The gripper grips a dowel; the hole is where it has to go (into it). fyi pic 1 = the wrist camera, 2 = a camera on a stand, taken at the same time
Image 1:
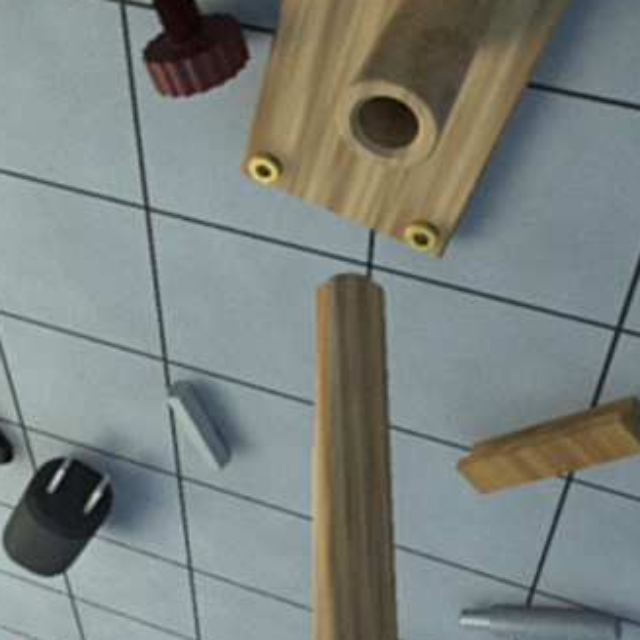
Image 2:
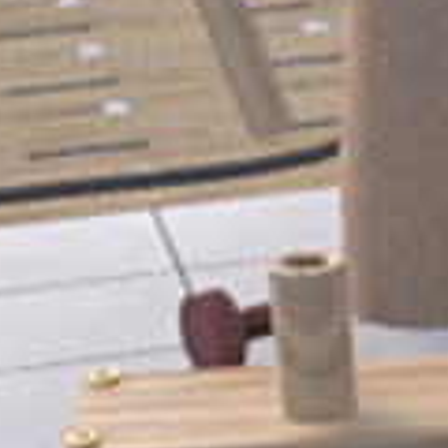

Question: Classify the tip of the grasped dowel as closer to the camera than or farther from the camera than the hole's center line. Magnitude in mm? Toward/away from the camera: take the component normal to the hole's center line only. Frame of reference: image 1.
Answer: farther, 4 mm
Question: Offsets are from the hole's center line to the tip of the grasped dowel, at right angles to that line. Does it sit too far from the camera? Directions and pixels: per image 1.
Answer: Yes.
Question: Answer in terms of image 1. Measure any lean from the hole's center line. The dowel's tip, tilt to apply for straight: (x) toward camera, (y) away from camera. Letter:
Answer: y
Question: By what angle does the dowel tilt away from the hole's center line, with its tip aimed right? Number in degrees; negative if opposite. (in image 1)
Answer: -22.7
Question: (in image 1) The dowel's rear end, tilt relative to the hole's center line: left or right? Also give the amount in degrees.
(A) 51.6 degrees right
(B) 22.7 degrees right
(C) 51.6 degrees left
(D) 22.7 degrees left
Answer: B
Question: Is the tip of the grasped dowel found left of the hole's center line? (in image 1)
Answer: no
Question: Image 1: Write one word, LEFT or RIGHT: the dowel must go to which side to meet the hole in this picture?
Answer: LEFT
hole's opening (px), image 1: (386, 126)
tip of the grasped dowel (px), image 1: (349, 283)
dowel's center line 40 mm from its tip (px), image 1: (354, 605)
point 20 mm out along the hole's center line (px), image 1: (344, 209)
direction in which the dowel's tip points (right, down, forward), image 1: [0.00, -0.85, 0.52]
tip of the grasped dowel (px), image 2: (272, 130)
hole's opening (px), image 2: (306, 260)
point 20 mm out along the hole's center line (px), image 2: (297, 164)
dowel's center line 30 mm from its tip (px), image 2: (223, 8)
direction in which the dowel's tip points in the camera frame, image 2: [0.22, 0.65, 0.73]
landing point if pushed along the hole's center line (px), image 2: (285, 268)
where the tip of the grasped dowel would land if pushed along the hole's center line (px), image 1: (407, 157)
